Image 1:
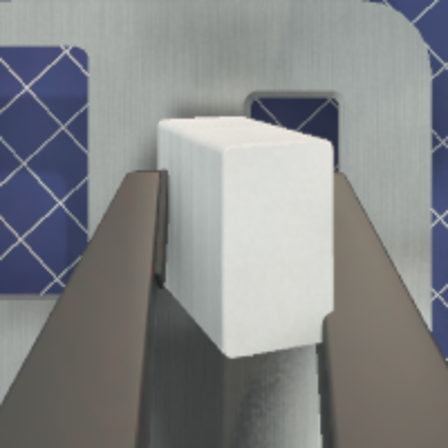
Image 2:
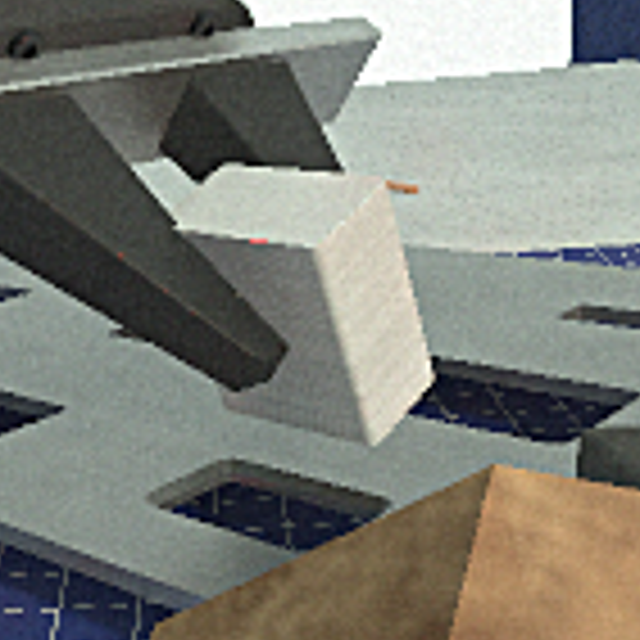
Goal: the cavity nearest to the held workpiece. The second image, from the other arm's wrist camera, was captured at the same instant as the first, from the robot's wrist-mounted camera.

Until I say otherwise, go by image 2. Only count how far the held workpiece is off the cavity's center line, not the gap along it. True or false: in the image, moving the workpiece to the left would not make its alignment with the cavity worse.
True

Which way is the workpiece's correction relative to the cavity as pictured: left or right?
Left

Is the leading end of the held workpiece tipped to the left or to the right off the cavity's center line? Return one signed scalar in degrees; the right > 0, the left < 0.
13

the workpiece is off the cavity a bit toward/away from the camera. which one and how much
away, 14.1 mm

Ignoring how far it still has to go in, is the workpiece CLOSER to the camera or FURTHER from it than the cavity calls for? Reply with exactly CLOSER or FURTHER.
FURTHER

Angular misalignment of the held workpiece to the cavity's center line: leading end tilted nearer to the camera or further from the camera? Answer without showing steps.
Further

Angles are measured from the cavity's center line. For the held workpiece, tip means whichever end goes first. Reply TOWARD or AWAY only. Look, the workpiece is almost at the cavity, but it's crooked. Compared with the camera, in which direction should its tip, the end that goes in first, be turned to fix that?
TOWARD

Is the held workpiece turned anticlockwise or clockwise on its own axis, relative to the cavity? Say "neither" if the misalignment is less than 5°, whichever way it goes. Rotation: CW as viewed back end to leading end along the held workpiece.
neither
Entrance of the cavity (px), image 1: [295, 173]
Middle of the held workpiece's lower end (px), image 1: [202, 196]
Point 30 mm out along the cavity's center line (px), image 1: [313, 216]
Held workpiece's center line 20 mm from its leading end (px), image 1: [247, 225]
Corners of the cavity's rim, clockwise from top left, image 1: [251, 98], [340, 98], [340, 248], [251, 248]
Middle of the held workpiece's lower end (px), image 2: [326, 394]
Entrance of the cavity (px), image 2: [265, 501]
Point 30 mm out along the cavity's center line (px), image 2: [252, 281]
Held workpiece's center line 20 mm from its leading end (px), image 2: [289, 276]
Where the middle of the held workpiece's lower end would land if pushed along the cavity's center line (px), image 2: [329, 458]
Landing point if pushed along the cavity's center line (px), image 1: [204, 184]
